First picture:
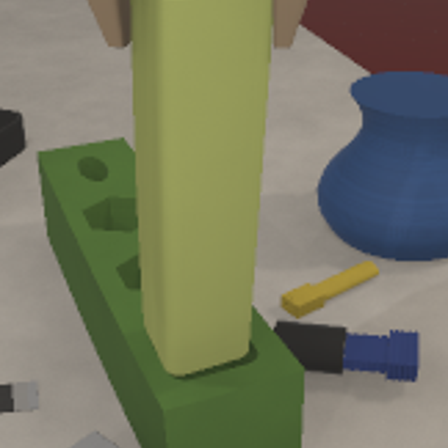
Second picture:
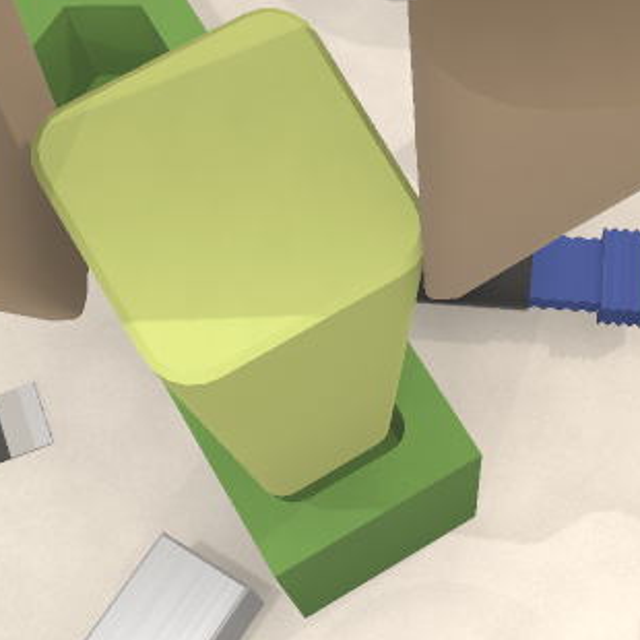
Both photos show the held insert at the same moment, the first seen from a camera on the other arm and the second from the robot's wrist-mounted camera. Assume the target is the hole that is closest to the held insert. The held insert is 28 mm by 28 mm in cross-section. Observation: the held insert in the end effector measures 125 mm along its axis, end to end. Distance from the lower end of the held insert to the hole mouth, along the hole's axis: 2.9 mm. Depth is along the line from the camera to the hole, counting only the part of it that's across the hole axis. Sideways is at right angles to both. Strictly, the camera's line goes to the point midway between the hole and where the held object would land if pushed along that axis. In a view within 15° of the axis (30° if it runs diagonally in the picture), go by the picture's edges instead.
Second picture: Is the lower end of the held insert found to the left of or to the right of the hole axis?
left
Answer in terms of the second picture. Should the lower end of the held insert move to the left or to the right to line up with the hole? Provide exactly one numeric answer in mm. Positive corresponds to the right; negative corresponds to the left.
+2.0
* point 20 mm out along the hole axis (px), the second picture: (300, 376)
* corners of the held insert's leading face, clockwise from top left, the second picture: (205, 383), (324, 316), (392, 430), (274, 499)
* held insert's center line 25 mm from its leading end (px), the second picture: (292, 384)
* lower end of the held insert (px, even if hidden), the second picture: (299, 407)
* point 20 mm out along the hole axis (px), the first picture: (200, 294)
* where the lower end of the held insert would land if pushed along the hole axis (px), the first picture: (196, 343)
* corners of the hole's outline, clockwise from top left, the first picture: (144, 329), (226, 309), (264, 358), (175, 384)
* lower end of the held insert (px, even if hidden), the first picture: (195, 336)
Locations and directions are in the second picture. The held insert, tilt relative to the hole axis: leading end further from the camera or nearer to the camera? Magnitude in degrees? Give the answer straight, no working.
further, 11 deg
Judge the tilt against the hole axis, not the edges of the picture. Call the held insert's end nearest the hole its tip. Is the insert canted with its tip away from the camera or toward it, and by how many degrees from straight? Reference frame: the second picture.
Tip away from the camera, 11°
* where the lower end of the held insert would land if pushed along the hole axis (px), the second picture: (301, 412)
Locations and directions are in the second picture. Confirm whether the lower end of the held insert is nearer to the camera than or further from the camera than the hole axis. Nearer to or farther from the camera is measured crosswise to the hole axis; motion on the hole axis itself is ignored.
further
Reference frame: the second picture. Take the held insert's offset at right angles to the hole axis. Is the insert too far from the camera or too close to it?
Too far from the camera, by 0.9 mm.
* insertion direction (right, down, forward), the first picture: [-0.01, 0.95, 0.32]
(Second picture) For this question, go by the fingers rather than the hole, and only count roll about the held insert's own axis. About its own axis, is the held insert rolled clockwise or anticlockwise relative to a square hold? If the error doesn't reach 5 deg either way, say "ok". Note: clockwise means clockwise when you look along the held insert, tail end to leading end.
anticlockwise
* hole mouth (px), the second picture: (312, 412)
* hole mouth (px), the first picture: (202, 344)
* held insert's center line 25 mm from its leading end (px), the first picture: (195, 282)
